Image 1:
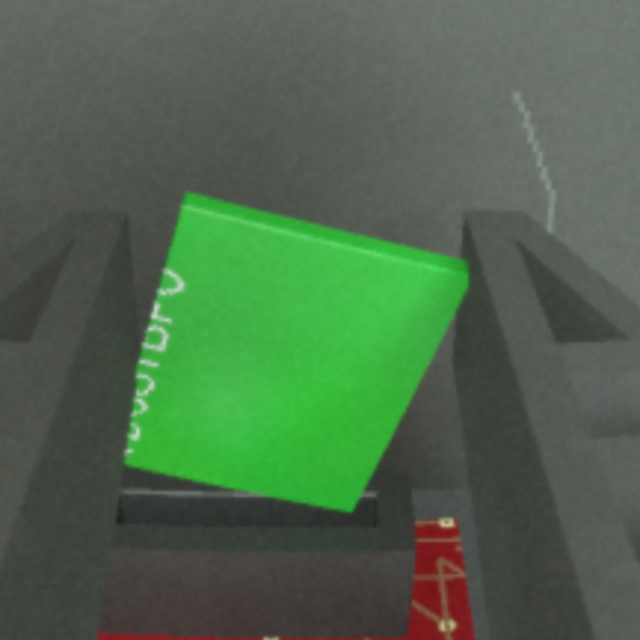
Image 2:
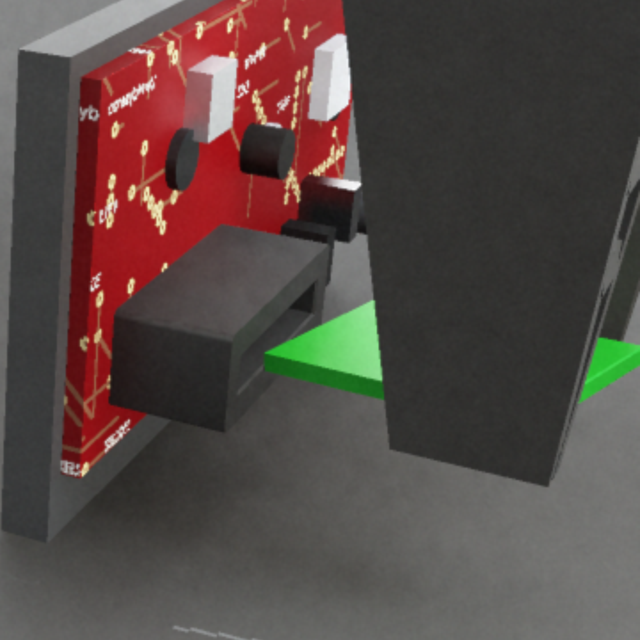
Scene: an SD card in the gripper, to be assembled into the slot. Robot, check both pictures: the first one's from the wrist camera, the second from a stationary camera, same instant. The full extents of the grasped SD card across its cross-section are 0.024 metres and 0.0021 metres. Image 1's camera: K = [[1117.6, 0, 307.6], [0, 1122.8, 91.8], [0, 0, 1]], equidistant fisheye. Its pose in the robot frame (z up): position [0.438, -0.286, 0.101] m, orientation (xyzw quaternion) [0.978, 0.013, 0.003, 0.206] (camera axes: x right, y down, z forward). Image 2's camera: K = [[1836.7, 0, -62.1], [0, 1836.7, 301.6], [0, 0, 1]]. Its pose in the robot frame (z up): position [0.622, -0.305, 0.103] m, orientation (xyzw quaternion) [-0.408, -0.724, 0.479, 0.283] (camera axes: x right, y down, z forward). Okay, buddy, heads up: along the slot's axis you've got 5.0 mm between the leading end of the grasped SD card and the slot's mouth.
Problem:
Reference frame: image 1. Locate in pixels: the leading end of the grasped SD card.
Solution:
[233, 481]

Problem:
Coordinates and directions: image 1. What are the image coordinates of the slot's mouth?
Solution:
[245, 509]

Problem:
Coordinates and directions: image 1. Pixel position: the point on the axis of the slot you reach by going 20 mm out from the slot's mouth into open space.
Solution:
[238, 353]

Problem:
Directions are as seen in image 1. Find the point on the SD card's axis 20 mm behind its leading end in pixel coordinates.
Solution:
[289, 340]

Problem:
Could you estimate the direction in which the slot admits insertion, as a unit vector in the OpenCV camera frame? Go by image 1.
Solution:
[0.00, 0.91, 0.40]

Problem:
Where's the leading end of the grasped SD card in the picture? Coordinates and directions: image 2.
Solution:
[325, 330]

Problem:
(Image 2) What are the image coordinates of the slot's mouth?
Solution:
[279, 333]

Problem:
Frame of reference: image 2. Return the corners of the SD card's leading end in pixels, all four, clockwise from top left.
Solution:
[262, 352], [383, 294], [383, 310], [263, 370]

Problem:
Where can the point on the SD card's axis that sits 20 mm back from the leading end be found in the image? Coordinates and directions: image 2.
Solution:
[483, 365]

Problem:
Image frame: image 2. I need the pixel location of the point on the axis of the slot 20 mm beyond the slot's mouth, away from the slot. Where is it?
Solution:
[452, 371]

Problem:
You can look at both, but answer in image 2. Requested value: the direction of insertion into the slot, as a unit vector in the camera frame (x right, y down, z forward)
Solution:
[-0.88, -0.20, 0.44]

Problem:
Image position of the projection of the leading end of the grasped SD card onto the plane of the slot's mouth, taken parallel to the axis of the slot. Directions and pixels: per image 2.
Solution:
[283, 322]

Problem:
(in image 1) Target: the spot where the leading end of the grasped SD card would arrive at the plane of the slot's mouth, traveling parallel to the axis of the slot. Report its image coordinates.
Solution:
[235, 517]

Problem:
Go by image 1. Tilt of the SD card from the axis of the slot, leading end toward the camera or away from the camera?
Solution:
away

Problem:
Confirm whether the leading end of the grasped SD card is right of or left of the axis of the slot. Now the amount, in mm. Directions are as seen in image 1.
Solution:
1.1 mm left

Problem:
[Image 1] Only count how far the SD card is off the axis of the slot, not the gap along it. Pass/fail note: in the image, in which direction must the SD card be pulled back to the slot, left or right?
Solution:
Right

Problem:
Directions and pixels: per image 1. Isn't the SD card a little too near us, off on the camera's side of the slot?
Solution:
Yes

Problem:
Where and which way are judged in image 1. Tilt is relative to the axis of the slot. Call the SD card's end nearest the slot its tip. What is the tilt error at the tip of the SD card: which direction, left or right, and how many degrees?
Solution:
Left, 16°

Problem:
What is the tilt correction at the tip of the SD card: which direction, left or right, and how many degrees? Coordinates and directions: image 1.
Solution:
Right, 16°

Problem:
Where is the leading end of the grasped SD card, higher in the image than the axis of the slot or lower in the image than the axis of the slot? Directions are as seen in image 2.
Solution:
higher
